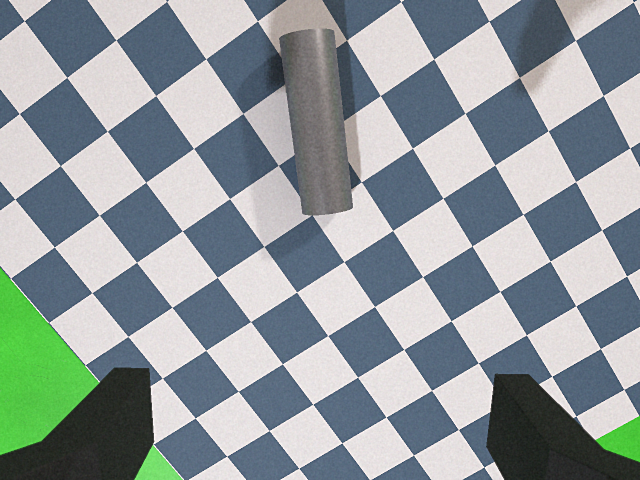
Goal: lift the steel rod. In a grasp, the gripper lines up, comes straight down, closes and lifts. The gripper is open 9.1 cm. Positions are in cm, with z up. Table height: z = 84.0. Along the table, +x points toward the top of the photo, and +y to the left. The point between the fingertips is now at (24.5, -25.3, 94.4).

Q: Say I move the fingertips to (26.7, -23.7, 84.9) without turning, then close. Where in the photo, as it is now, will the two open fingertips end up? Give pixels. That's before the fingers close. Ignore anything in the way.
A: (184, 245) and (383, 248)

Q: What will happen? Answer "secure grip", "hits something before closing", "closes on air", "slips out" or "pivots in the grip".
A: closes on air

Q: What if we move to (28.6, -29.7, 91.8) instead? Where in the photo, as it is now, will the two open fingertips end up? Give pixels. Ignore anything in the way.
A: (314, 237) and (613, 243)

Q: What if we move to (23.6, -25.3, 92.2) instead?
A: (177, 393) and (463, 398)

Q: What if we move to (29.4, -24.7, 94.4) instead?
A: (111, 226) and (483, 234)

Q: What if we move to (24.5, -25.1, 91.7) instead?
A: (174, 359) and (454, 363)
